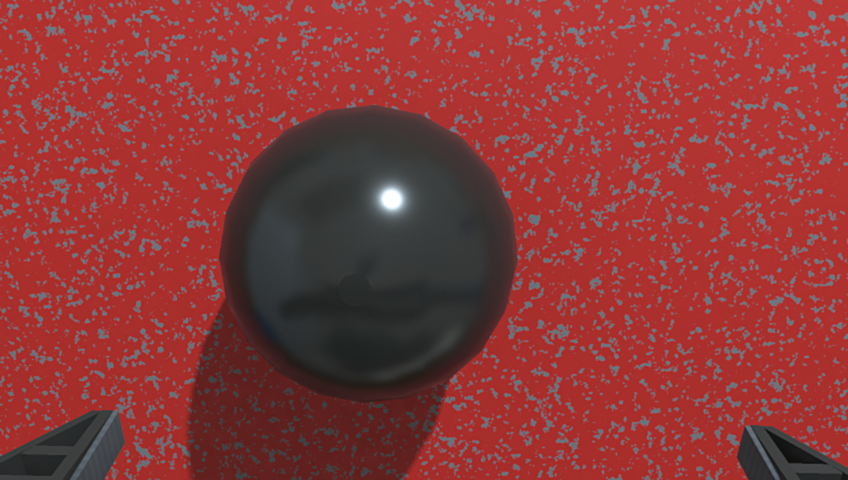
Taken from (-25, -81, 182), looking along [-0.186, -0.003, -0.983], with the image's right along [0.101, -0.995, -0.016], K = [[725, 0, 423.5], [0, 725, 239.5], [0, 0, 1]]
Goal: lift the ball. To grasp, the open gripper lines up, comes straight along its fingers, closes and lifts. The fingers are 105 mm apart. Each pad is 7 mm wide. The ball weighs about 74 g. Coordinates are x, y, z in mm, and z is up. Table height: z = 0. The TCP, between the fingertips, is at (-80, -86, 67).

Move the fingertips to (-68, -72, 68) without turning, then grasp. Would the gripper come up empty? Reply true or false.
true

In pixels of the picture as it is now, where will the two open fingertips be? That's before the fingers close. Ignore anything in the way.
(43, 354) and (676, 368)

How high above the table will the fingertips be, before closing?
68 mm
